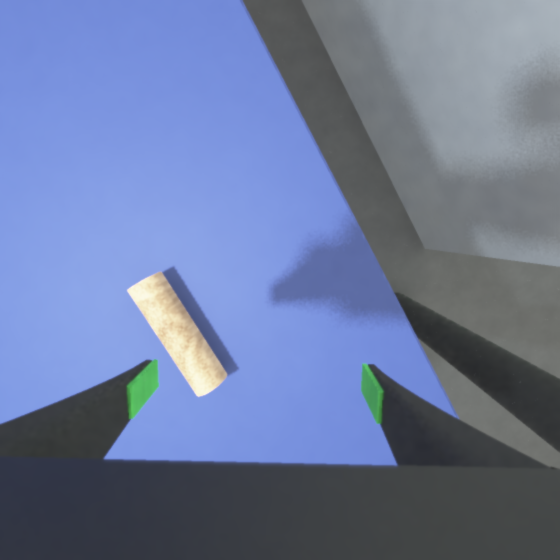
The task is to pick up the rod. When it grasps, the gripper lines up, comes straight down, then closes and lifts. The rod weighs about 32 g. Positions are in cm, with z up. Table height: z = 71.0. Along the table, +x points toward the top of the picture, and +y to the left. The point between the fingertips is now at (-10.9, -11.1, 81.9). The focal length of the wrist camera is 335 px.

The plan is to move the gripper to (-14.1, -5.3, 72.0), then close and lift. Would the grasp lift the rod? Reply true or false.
true
